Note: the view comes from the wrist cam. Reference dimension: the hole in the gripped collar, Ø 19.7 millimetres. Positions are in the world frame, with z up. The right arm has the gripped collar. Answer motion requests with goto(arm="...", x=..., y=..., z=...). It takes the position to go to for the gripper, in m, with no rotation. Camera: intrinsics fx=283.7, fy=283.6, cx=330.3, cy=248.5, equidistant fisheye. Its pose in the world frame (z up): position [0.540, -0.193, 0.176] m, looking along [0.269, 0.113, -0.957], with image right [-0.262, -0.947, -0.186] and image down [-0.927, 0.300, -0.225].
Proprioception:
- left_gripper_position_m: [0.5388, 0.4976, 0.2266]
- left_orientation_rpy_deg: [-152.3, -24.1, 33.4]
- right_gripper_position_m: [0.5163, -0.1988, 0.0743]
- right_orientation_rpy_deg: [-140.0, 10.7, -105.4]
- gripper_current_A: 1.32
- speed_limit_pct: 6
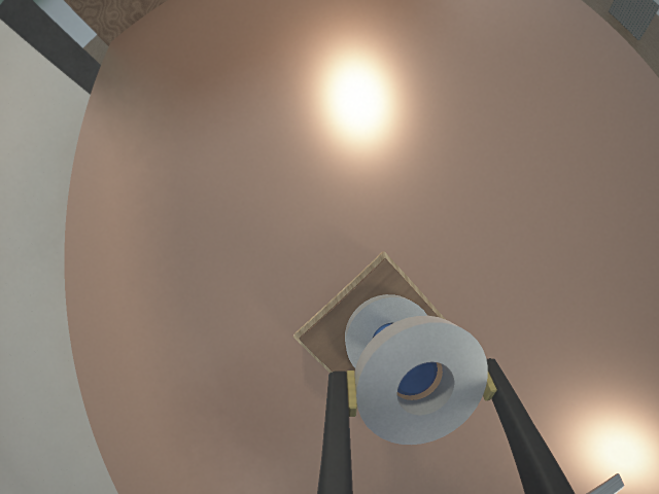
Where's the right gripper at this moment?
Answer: [0.5163, -0.1988, 0.0743]

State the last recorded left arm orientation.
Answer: [-152.3, -24.1, 33.4]

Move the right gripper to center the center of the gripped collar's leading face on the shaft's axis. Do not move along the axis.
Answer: goto(arm="right", x=0.5166, y=-0.1984, z=0.0744)
